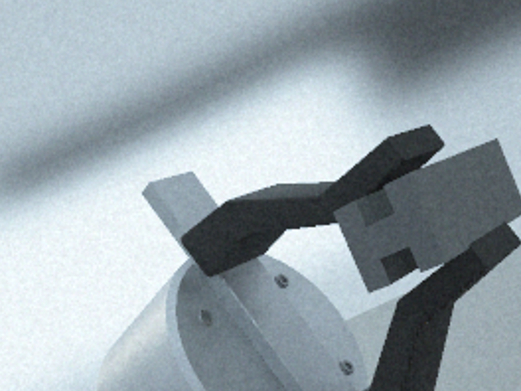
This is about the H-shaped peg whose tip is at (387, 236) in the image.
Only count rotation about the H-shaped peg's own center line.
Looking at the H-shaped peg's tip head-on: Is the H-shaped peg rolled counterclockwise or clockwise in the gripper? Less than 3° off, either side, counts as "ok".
Clockwise
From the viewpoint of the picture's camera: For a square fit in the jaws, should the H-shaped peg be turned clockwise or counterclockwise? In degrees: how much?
Counterclockwise, 15°
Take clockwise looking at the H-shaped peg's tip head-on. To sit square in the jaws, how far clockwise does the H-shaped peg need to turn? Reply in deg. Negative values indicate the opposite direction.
-15
